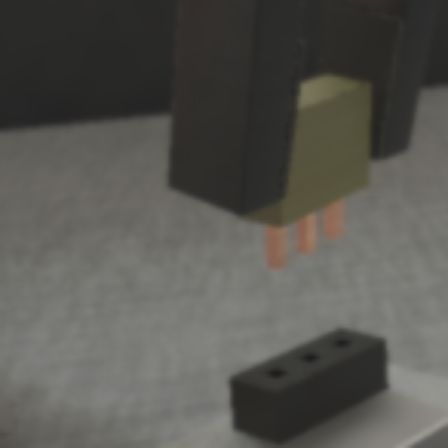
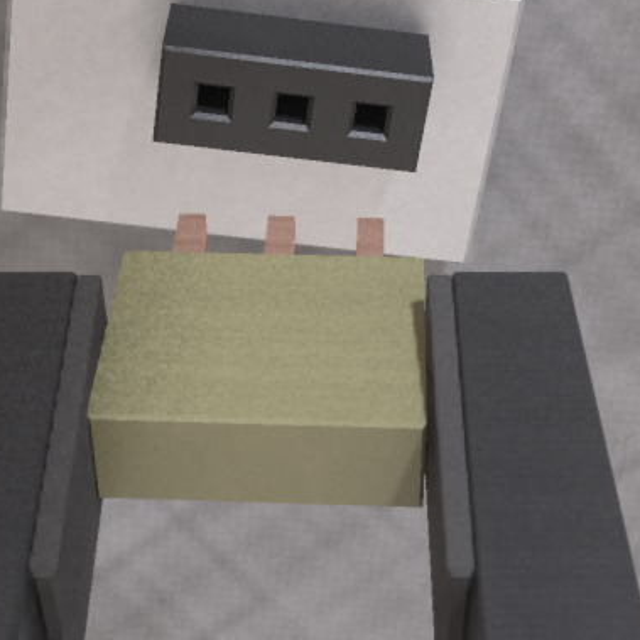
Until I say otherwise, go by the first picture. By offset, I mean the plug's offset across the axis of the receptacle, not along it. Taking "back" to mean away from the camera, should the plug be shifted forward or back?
back

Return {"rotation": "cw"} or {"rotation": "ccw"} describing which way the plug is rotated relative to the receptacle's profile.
{"rotation": "ccw"}

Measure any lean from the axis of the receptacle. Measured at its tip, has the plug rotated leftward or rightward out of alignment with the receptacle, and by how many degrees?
Leftward, 3°

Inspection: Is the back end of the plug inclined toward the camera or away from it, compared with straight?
The back end is inclined 5° toward the camera.
